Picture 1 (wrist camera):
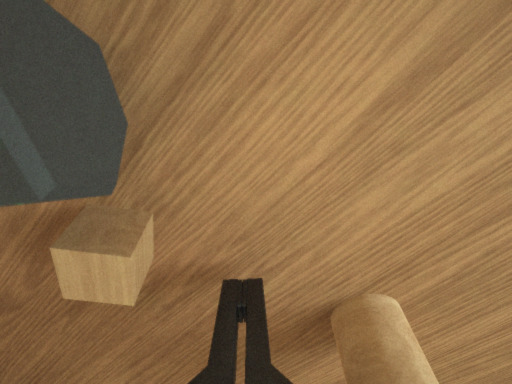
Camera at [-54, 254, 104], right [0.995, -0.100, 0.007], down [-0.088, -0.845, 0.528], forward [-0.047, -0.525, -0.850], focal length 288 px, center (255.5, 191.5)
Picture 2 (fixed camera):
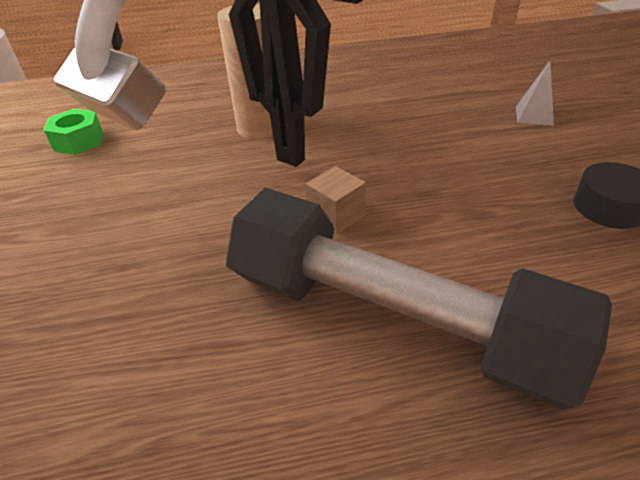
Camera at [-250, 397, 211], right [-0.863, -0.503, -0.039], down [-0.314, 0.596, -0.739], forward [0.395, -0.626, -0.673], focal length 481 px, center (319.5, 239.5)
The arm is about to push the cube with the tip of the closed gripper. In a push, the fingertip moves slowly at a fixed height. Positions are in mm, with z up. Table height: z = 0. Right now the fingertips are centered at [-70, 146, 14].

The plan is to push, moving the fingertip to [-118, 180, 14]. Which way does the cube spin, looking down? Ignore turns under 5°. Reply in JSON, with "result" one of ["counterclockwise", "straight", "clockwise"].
{"result": "counterclockwise"}

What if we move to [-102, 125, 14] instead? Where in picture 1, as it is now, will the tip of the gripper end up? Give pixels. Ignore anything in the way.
[186, 320]
